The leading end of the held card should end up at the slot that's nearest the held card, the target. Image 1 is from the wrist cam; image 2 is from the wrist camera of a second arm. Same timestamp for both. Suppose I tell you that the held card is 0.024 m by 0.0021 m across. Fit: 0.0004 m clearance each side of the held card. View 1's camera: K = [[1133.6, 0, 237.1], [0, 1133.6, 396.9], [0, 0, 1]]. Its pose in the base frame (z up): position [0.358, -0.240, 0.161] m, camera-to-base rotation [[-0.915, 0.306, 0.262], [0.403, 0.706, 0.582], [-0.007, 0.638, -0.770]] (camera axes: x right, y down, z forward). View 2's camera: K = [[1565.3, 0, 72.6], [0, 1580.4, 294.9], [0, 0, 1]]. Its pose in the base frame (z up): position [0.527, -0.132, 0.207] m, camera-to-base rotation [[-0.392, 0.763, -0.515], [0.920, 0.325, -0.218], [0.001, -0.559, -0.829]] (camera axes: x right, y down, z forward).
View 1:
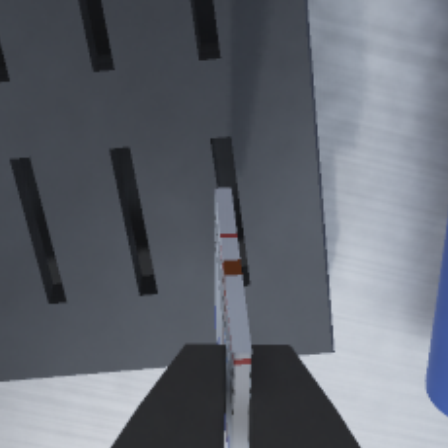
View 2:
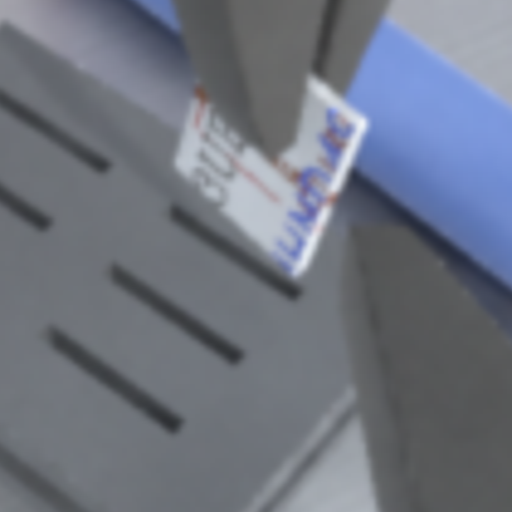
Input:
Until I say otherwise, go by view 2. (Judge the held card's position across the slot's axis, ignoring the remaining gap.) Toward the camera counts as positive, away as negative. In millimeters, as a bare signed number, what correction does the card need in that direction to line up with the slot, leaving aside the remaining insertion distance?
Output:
-1.5

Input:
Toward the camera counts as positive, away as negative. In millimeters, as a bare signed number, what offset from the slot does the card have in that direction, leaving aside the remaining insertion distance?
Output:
1.5

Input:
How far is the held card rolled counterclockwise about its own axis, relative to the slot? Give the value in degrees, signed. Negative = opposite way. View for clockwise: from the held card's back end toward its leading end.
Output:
-7

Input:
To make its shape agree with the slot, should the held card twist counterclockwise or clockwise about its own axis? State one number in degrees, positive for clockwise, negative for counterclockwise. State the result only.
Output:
-7
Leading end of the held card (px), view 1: (222, 260)
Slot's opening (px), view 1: (231, 215)
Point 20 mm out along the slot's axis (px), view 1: (229, 294)
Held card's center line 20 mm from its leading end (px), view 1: (233, 358)
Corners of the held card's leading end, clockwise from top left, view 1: (215, 187), (231, 187), (229, 325), (215, 326)
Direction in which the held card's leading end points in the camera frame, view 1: [-0.08, -0.70, 0.71]
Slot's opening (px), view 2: (231, 251)
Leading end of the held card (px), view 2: (238, 217)
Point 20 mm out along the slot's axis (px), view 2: (244, 166)
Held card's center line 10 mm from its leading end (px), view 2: (253, 173)
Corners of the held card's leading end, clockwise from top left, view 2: (174, 167), (184, 160), (304, 269), (294, 276)
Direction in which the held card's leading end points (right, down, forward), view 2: [-0.12, 0.55, 0.83]
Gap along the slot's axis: 10.3 mm
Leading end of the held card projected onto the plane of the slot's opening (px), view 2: (232, 259)
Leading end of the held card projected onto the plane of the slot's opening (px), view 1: (224, 221)

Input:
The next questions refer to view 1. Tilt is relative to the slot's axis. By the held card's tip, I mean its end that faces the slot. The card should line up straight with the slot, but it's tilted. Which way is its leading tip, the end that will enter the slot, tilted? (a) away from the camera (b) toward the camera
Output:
b

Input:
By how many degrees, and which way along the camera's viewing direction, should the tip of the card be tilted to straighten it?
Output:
5° away from the camera
